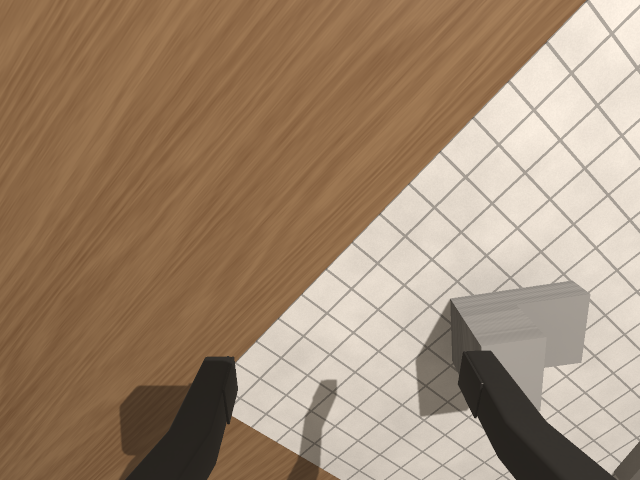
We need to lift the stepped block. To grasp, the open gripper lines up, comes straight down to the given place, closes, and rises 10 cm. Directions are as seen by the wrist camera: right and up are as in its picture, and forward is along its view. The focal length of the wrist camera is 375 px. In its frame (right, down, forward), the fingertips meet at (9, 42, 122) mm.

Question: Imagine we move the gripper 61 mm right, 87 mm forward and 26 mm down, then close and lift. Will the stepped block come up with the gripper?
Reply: No.

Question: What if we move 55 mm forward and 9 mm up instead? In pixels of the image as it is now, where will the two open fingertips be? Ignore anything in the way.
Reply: (262, 312) and (416, 309)

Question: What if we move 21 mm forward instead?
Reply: (248, 353) and (439, 349)

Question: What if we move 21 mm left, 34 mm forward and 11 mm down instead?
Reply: (203, 369) and (378, 365)

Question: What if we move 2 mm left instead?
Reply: (229, 372) and (453, 367)
